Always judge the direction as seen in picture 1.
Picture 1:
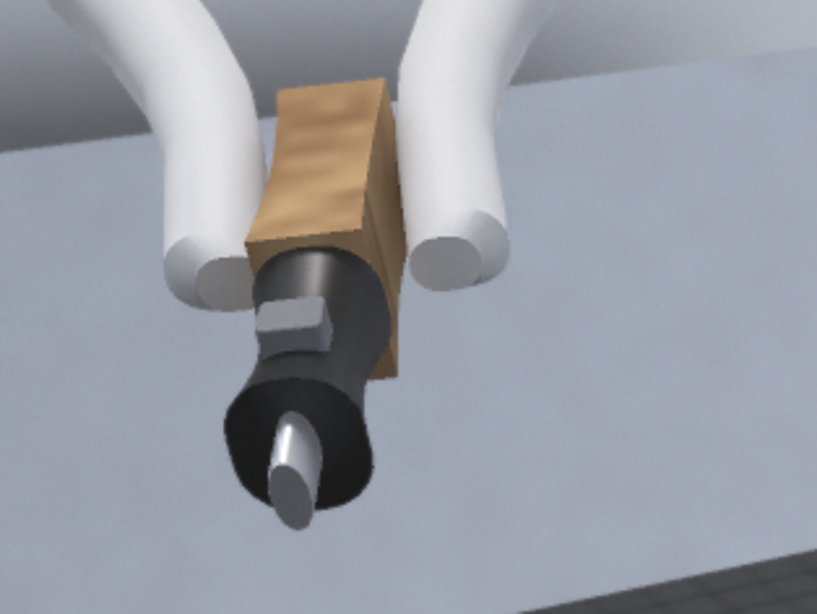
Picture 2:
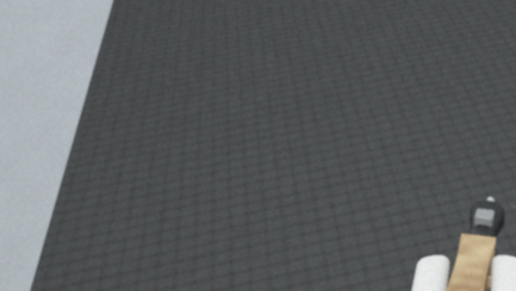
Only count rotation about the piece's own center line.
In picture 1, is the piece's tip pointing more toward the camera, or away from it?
Toward
